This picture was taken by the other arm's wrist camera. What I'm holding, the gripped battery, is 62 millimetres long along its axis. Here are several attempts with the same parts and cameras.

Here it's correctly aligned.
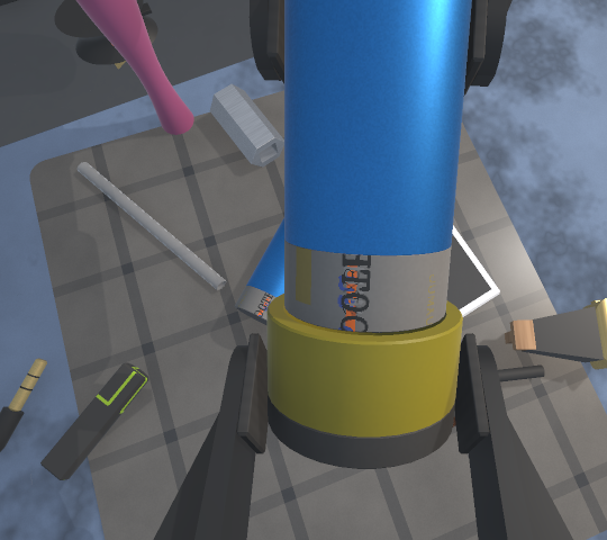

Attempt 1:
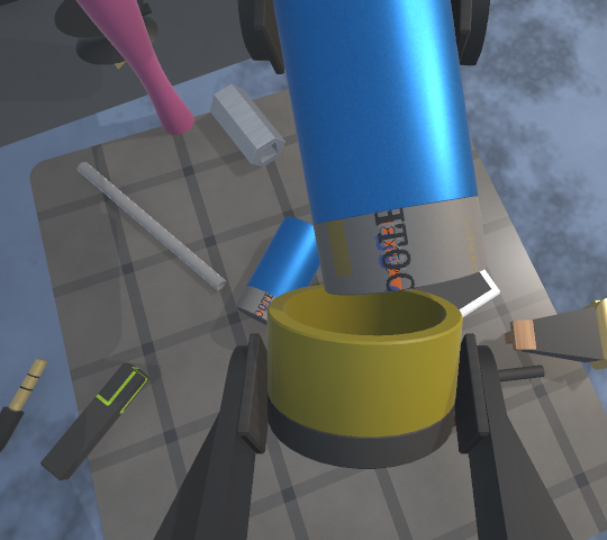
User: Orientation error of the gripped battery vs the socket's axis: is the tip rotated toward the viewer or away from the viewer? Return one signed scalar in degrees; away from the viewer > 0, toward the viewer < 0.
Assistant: -6
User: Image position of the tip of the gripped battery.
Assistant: (404, 277)
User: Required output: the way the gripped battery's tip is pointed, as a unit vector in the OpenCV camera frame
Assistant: [0.17, 0.98, 0.10]

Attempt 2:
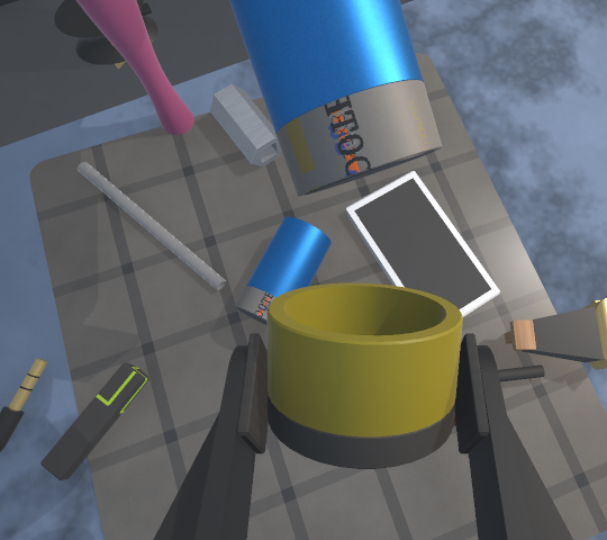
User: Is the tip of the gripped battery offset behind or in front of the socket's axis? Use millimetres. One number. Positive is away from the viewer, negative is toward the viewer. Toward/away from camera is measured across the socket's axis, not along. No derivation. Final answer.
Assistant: 11.8
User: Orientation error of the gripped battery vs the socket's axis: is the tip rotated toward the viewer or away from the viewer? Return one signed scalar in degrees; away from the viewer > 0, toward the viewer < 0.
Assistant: -2
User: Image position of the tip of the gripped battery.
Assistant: (369, 173)
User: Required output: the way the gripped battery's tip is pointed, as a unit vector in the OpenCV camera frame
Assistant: [0.32, 0.93, 0.17]
